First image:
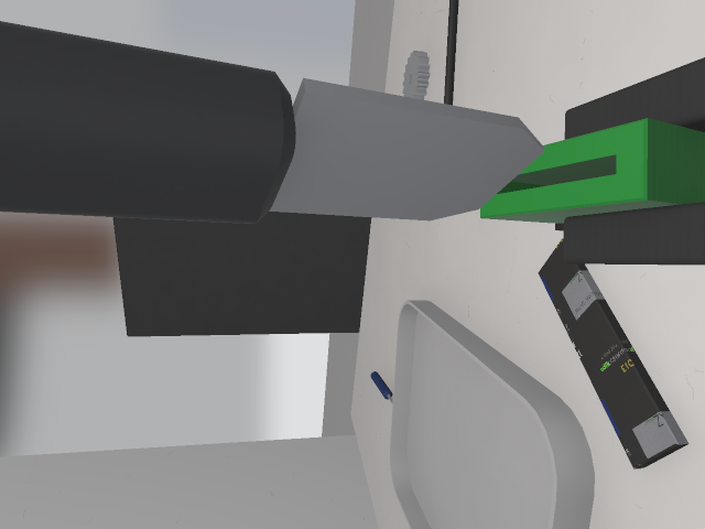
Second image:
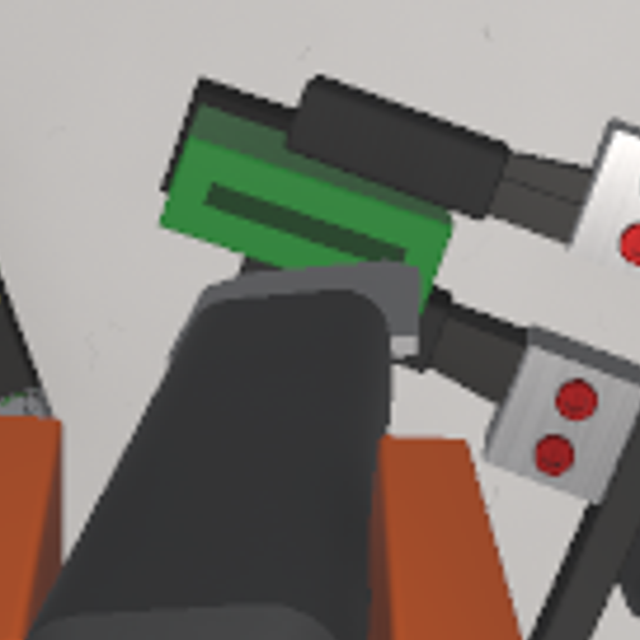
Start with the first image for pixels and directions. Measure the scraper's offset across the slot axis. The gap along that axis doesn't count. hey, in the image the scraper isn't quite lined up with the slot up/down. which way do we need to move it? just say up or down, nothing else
up

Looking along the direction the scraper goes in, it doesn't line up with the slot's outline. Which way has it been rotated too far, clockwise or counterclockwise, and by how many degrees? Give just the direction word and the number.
counterclockwise 25.8

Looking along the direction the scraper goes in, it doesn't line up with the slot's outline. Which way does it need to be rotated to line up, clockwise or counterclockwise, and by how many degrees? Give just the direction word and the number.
clockwise 25.8

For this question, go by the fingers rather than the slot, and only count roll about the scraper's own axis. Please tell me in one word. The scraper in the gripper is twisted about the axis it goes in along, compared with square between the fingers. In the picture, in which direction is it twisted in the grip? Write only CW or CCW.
CCW

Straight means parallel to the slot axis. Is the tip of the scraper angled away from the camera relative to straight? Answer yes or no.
no

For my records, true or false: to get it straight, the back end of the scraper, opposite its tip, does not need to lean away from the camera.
True

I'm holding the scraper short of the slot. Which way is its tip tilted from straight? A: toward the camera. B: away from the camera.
A

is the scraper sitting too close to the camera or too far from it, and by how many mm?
too close to the camera, 2.5 mm

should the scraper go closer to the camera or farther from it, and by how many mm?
farther from the camera, 2.5 mm

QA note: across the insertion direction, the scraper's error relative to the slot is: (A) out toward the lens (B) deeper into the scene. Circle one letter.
A
